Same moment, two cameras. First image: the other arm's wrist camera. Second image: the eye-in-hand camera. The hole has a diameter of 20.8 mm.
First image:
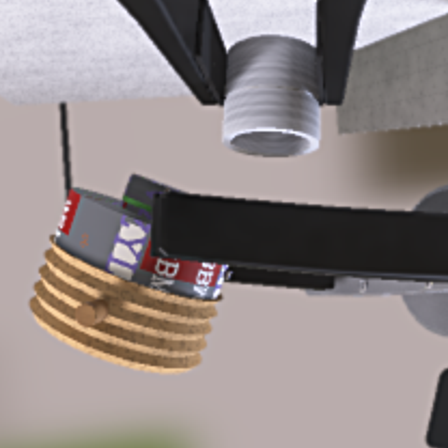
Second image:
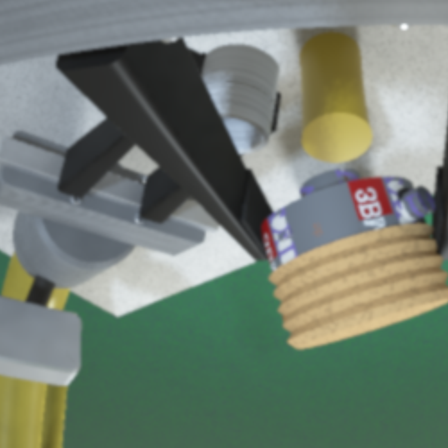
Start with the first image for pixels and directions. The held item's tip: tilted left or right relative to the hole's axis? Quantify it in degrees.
Right, 16.4°

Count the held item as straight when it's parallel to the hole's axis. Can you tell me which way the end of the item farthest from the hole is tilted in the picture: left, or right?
Left

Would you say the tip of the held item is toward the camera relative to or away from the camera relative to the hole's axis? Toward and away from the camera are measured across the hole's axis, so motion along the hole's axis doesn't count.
Away

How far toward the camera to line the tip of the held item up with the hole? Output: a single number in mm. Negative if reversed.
18.4

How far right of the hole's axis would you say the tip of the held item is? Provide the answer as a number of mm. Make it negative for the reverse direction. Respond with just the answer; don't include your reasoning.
-28.6

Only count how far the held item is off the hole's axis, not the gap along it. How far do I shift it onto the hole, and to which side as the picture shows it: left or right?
28.6 mm to the right

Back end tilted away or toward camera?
away

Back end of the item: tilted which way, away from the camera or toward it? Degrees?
Away from the camera, 13.7°
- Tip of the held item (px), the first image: [164, 184]
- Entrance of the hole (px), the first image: [270, 143]
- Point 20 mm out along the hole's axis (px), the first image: [268, 218]
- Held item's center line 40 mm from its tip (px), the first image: [120, 315]
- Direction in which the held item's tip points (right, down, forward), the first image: [0.32, -0.93, 0.17]
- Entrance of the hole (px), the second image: [228, 134]
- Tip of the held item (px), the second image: [329, 181]
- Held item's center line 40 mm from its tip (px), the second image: [366, 302]
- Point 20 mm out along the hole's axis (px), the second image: [217, 194]
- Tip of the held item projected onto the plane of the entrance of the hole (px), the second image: [331, 157]
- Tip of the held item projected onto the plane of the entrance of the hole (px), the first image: [166, 156]

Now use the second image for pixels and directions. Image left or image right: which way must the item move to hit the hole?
Image left
